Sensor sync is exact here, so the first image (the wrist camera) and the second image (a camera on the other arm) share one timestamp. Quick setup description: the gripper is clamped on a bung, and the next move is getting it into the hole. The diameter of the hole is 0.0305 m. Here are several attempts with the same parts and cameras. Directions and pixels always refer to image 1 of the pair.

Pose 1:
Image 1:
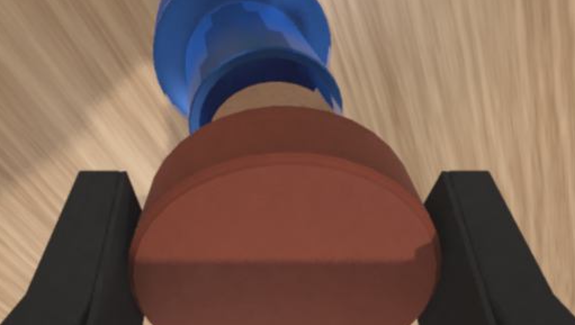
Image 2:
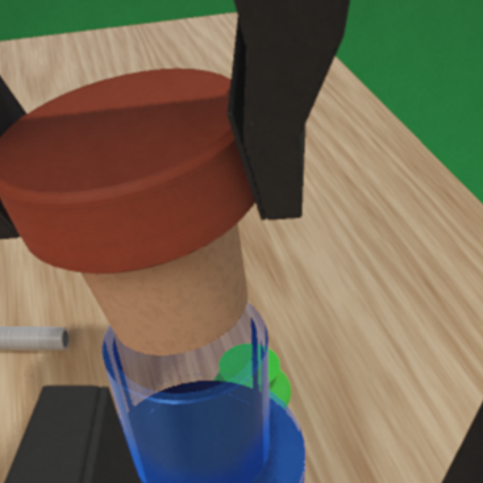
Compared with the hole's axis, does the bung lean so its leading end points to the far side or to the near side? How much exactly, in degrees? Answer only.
far side, 3°
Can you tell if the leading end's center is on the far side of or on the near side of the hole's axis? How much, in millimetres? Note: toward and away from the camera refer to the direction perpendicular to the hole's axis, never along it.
0.0 mm
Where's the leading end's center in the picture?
(274, 144)
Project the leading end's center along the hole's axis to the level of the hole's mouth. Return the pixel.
(267, 123)

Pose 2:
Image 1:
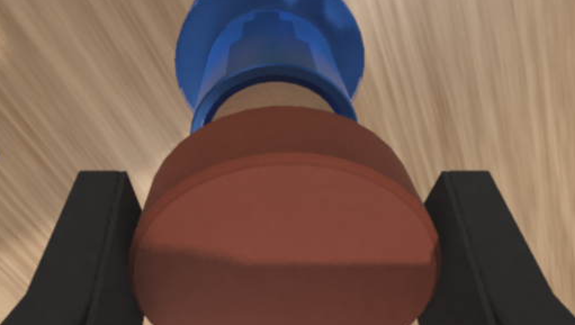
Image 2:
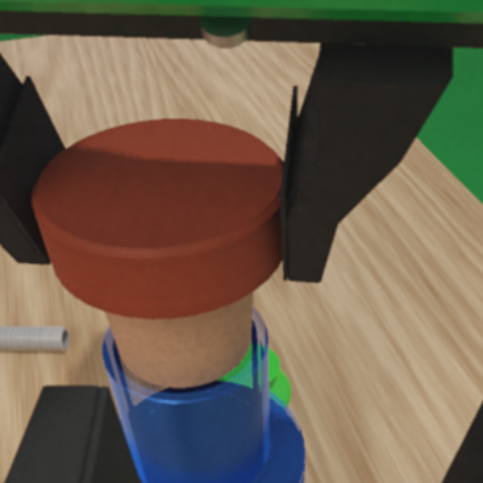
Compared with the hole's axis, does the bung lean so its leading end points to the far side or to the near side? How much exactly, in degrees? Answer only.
0°
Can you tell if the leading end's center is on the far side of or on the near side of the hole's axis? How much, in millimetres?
0.0 mm
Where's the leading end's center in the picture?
(274, 144)
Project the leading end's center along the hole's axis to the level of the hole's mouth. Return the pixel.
(274, 144)

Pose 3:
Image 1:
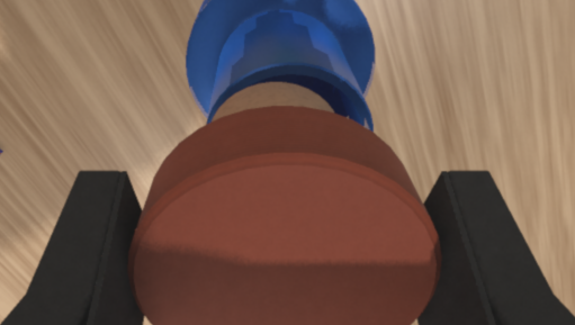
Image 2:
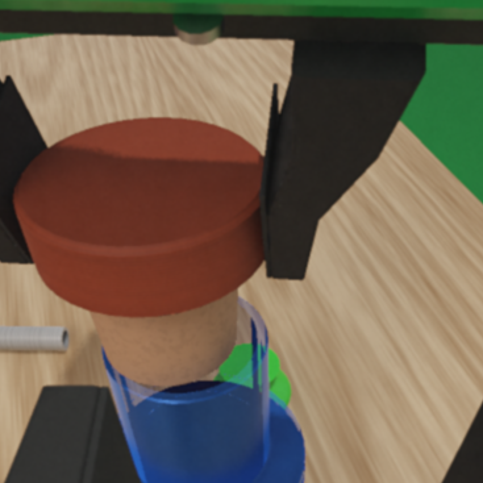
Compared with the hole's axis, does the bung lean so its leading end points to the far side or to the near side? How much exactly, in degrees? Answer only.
0°
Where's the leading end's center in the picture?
(274, 144)
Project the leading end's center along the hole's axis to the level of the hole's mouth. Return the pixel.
(274, 143)

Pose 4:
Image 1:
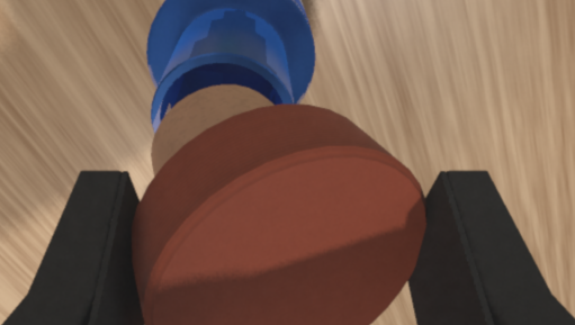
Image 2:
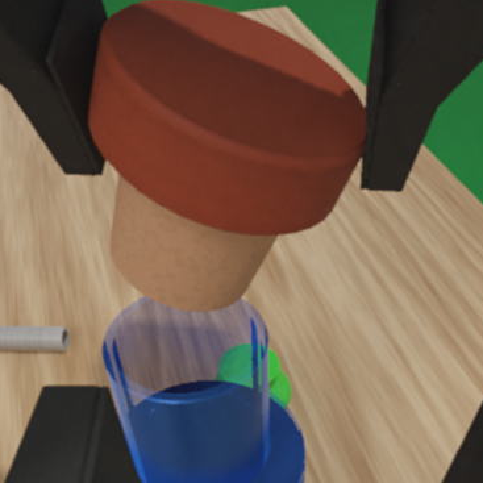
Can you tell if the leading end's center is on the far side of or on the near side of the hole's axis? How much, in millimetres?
near side, 3.8 mm
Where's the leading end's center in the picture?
(219, 148)
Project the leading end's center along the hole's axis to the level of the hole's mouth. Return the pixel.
(225, 108)

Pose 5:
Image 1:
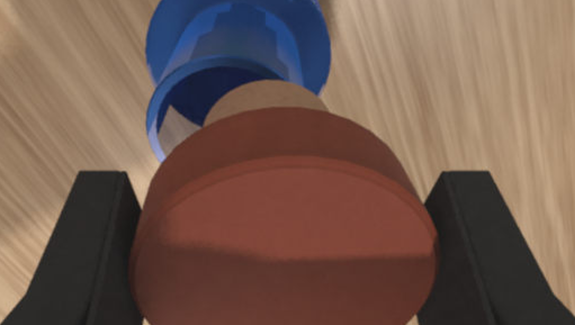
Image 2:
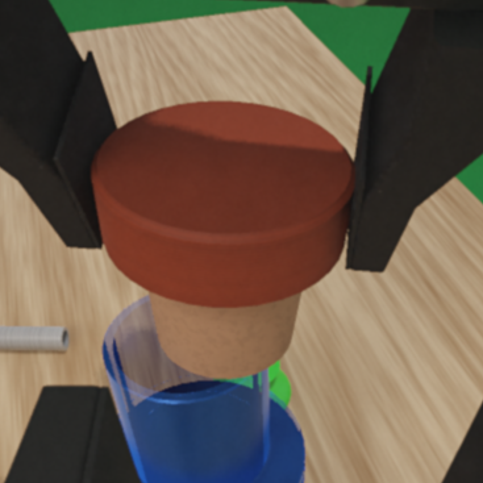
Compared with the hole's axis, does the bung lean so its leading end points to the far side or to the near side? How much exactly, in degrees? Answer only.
0°
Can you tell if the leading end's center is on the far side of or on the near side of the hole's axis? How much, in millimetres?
near side, 0.9 mm
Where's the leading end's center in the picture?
(268, 142)
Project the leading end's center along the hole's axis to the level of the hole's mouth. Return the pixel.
(268, 133)

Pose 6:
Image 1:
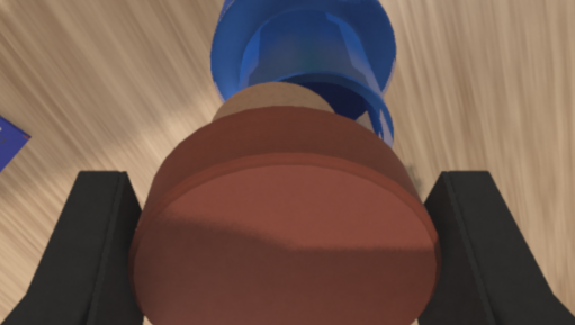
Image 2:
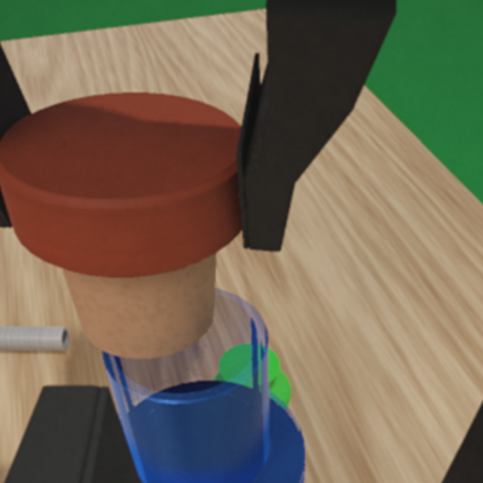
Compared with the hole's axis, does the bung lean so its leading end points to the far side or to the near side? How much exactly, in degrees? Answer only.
far side, 3°
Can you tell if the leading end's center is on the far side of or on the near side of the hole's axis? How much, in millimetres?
near side, 3.5 mm
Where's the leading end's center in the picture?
(274, 144)
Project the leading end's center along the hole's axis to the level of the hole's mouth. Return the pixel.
(274, 134)
